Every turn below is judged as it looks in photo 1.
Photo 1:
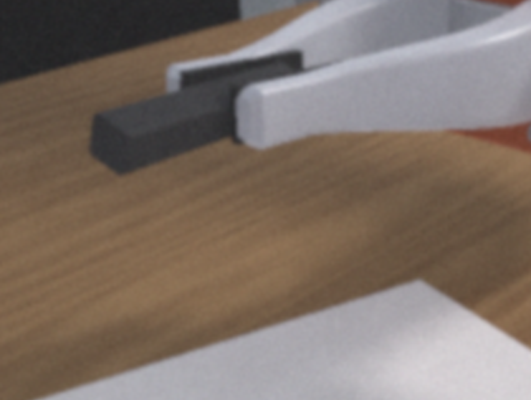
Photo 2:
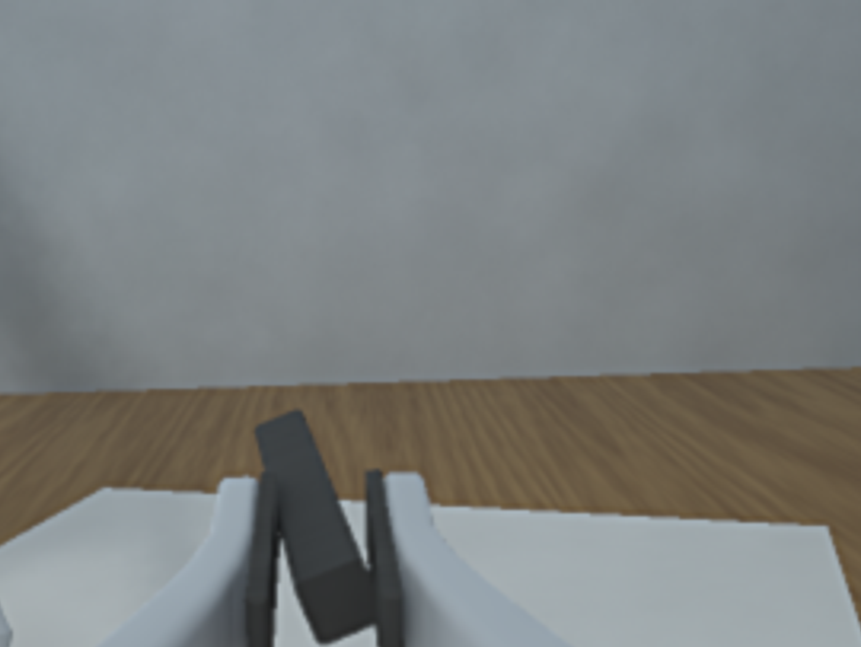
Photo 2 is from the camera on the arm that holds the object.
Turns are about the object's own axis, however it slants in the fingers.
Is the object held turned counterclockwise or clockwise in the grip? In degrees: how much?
Clockwise, 19.8°
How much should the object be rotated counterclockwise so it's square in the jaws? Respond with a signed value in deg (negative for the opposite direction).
+19.8
